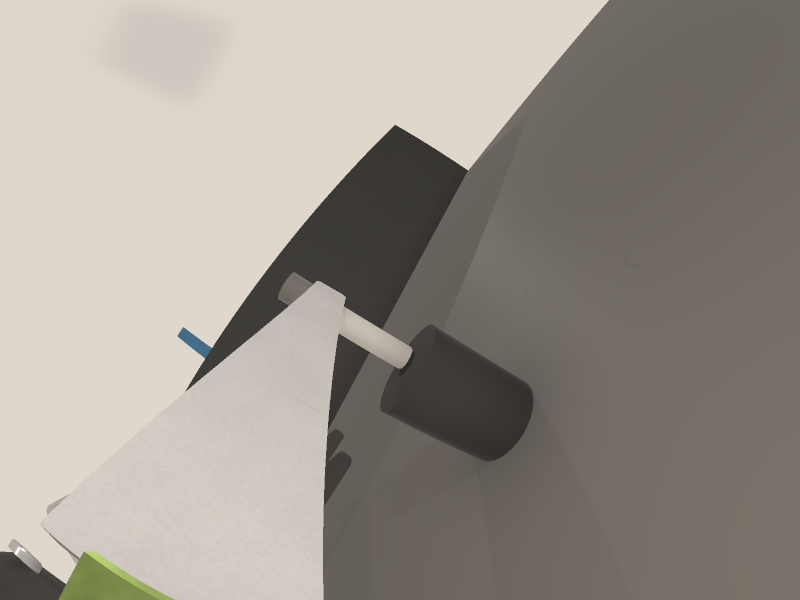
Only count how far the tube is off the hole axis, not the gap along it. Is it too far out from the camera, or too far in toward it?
Too far out from the camera, 4.9 mm.

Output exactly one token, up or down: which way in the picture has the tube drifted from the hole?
up

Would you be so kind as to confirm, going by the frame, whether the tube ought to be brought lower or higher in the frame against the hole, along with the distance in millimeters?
Lower, 1.9 mm
